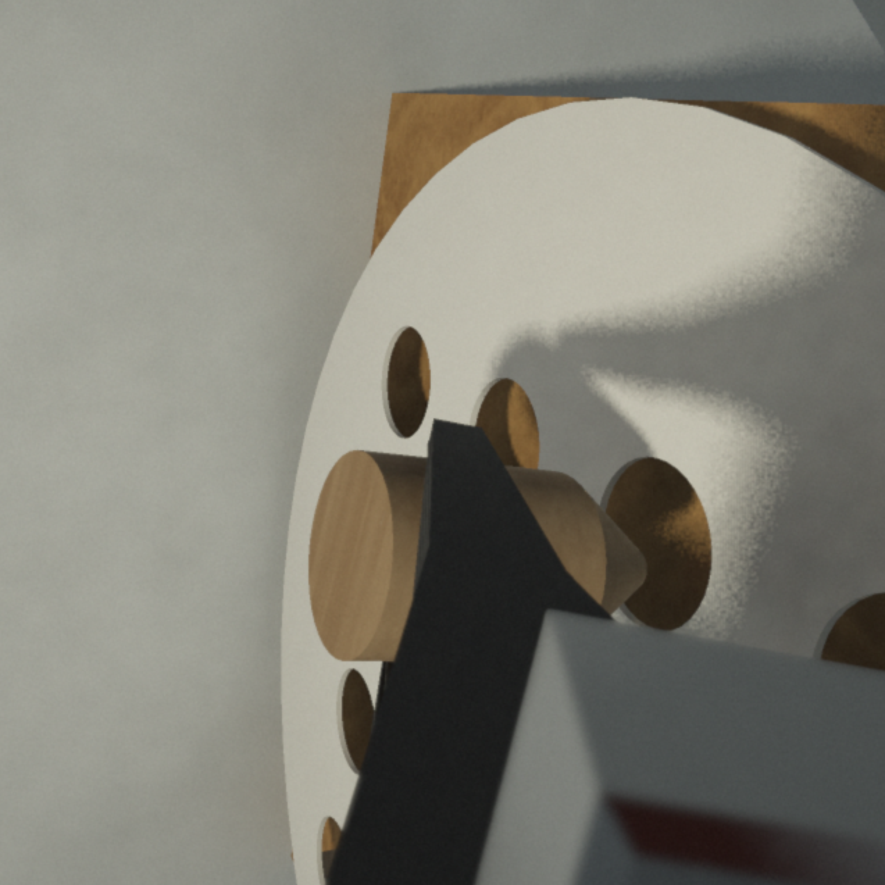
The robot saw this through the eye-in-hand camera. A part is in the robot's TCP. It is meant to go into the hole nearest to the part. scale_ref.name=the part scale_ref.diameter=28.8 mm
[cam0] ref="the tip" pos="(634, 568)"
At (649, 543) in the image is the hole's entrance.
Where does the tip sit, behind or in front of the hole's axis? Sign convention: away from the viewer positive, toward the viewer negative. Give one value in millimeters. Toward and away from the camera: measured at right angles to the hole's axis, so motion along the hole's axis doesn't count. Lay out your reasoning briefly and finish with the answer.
Tip at (634, 568), hole at (649, 543)
Gap along the axis ≈ 8.7 mm
Pushed straight in, it lands at (675, 565)
Its miss has a component of 23.8 px toward the viewer
Scale that way ≈ 3.94 px/mm
Offset = 23.8 / 3.94 = 6.0 mm
=> -6.0

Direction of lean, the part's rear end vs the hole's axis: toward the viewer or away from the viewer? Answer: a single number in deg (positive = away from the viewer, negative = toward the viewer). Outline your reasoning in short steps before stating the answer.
If it were straight, the part would be seen about 51° from end-on
It's seen about 50° from end-on
Its rear end leans 51 - 50 = 1° toward the viewer, so its tip points away from the viewer
=> -1

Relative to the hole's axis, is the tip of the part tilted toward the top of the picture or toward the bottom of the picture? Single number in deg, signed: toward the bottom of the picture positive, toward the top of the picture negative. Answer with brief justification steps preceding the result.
Tip at (634, 568)
50 mm back along its center line: (352, 553)
If it were straight, that would be at (348, 590)
The difference has a component of 36.6 px toward the top of the picture
At about 7.32 px/mm, that's 36.6 / 7.32 = 5.0 mm
Its rear end leans asin(5.0 / 50) = 6° that way, so its tip points toward the bottom of the picture
=> 6

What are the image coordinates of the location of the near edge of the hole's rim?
(710, 538)

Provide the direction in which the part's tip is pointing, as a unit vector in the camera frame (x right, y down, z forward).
[0.88, 0.12, 0.45]

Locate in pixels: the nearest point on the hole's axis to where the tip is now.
(608, 546)

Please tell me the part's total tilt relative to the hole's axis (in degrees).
6
